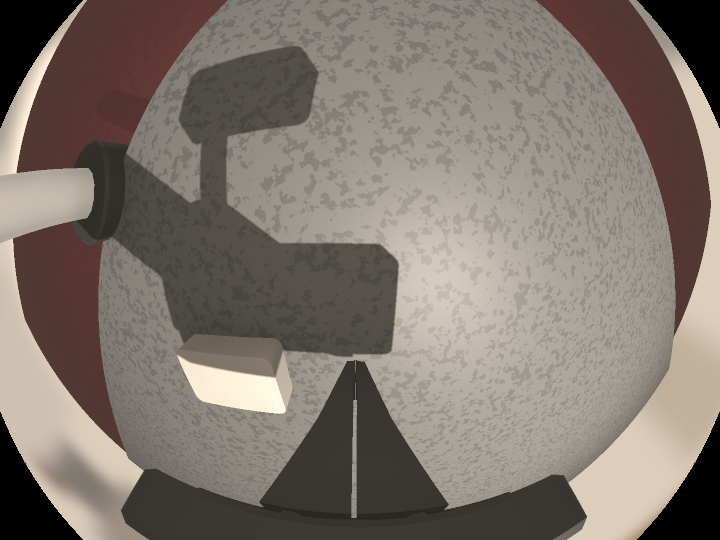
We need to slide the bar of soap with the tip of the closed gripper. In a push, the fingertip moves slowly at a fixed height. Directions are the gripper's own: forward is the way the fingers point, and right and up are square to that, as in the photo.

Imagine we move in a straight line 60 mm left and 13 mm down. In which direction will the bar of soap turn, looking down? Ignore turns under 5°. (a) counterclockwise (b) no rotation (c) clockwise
b

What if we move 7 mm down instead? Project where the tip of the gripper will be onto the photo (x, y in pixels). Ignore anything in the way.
[355, 377]
